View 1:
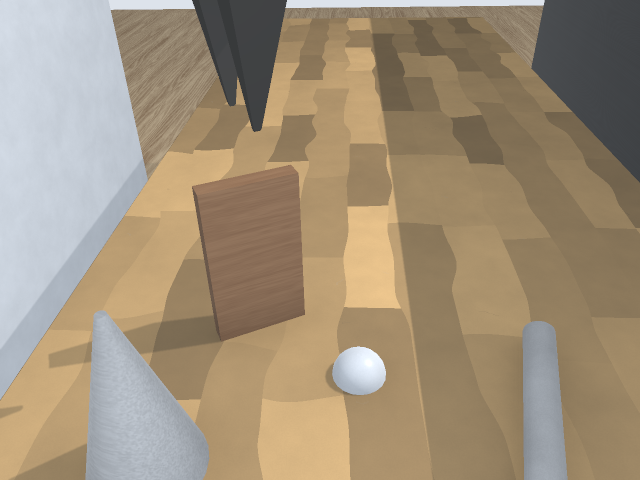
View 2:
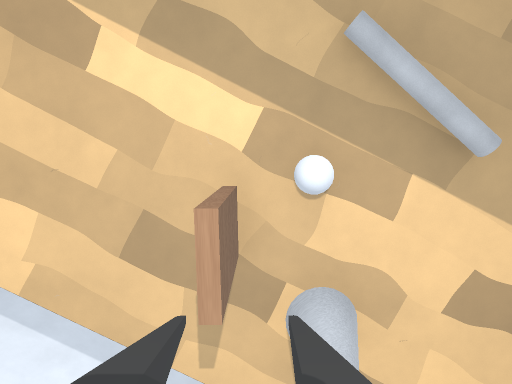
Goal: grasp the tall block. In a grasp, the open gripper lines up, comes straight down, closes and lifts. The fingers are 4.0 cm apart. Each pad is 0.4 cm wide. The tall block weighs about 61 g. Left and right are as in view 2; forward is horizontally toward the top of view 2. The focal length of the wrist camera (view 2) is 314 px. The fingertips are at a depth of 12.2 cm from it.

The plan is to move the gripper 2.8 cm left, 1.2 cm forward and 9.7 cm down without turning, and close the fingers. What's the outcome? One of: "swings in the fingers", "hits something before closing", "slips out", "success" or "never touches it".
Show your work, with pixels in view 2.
Open fingertips: (179, 230) and (236, 229)
Their height above the table: 7.0 cm
Way in: clear.
The fingers overlap it by 4.9 cm from their tips.
Width at the pads: 1.6 cm
Once gripped, the pads press on it head-on.
Weight: about 61 g
Center of mass: (222, 238), 0.9 cm horizontally from the middle of where it's gripped
The pads can hold that.
Answer: success
